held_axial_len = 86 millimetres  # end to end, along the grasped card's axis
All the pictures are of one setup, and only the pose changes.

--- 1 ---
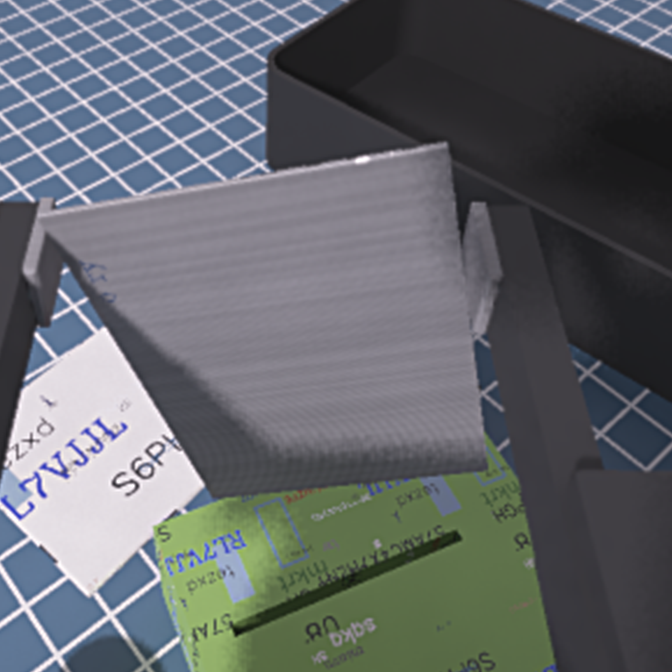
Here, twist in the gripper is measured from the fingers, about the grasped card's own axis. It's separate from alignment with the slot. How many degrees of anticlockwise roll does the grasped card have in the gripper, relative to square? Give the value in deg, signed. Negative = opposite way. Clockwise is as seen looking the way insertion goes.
0

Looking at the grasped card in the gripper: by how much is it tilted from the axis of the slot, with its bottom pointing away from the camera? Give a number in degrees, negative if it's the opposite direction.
6

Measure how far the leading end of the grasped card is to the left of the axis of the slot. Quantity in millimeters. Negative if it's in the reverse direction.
3.8
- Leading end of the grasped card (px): [346, 483]

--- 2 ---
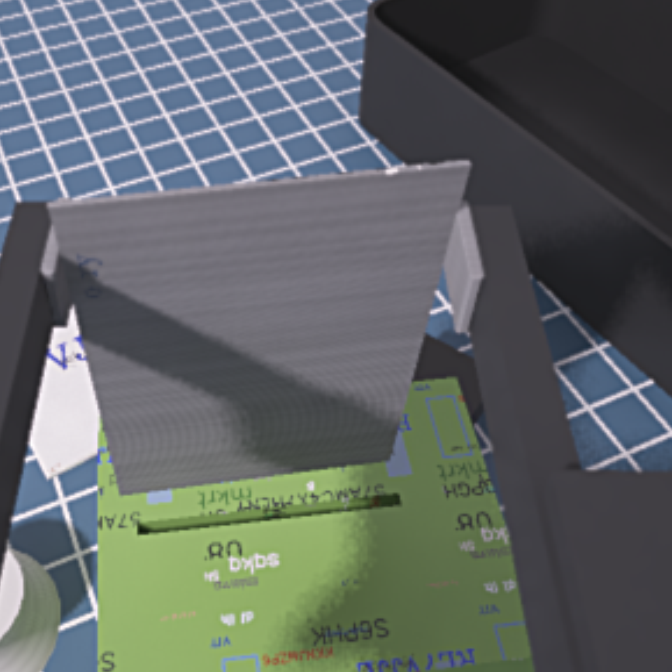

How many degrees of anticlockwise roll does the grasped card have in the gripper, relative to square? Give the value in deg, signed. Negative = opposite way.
9

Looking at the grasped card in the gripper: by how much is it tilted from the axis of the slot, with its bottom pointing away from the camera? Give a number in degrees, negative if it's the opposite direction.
5

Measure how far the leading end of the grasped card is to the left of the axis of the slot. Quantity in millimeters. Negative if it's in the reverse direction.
2.7
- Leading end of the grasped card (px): [256, 476]

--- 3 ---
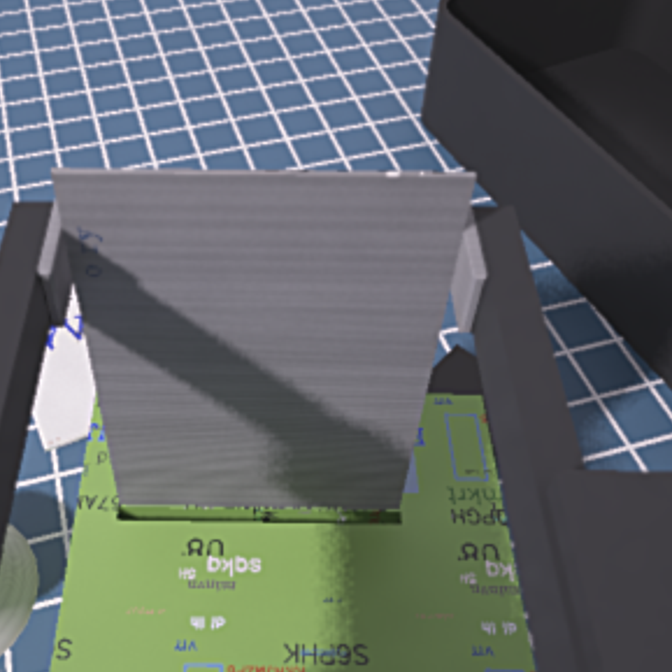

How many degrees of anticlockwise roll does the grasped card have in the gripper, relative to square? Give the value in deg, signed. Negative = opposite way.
0

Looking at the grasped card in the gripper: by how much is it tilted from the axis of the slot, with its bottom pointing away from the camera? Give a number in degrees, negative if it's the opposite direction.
0

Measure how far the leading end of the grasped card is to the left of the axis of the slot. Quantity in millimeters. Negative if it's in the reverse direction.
0.0
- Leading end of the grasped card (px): [259, 505]

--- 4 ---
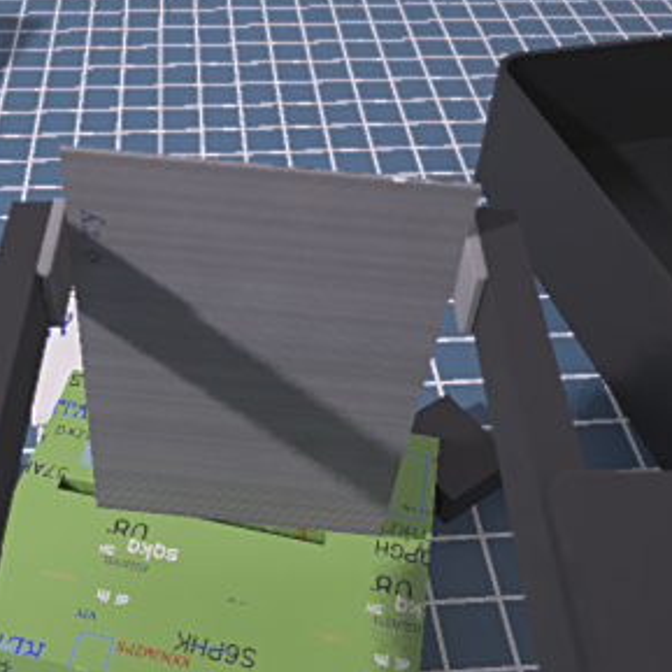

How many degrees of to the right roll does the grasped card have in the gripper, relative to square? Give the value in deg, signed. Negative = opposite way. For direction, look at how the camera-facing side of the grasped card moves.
-3

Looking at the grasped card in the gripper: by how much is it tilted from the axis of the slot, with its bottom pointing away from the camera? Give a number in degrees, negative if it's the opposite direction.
1

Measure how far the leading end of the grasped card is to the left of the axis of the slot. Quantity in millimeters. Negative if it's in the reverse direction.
-9.5
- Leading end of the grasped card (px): [237, 520]

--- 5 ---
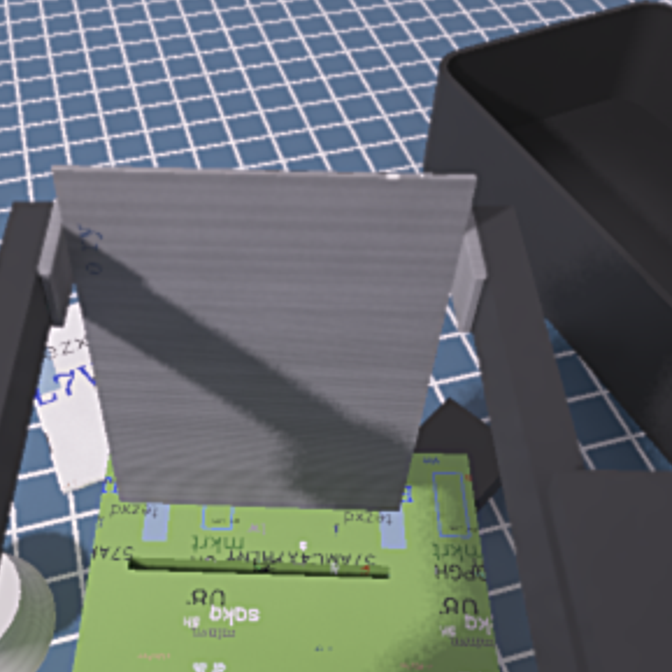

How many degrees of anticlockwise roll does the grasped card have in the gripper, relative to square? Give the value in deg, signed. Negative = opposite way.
-1

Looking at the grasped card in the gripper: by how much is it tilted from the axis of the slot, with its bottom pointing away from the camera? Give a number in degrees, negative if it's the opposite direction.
0

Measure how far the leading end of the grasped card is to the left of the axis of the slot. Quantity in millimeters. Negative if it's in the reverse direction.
-0.2
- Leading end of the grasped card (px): [259, 505]

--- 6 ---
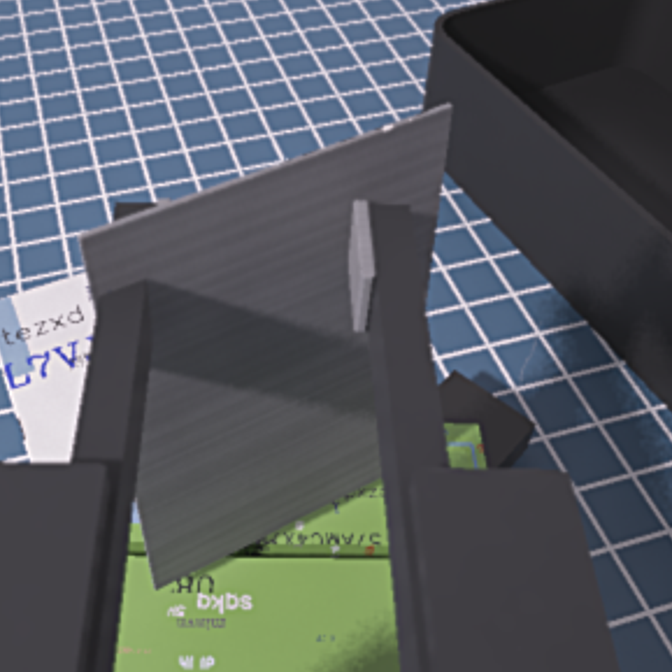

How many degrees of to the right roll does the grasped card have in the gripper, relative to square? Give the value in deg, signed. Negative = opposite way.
29

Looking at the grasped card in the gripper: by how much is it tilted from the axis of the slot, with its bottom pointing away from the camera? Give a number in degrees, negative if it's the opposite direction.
-2

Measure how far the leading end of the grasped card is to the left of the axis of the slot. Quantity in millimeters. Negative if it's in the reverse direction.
-6.7
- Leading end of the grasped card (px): [285, 524]

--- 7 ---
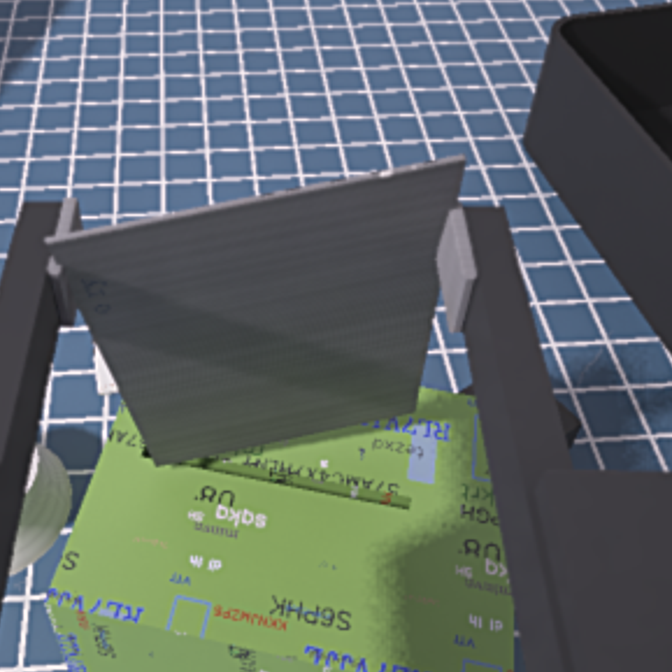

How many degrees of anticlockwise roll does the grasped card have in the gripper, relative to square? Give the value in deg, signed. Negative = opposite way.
12

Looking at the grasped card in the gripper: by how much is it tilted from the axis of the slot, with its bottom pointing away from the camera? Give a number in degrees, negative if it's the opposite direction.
13

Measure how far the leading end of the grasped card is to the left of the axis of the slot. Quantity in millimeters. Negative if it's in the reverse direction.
-2.1
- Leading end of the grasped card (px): [285, 438]

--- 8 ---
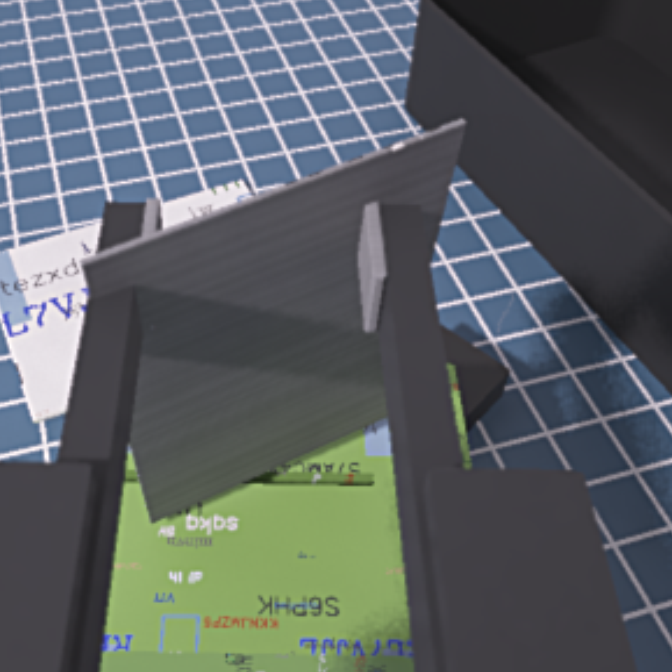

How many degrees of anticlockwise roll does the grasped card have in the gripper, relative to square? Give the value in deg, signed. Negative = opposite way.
26

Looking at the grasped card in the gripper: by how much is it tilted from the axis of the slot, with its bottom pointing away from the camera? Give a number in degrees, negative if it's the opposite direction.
7

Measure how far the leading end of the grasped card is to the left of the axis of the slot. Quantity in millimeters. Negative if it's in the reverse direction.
-8.0
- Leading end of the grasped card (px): [276, 465]
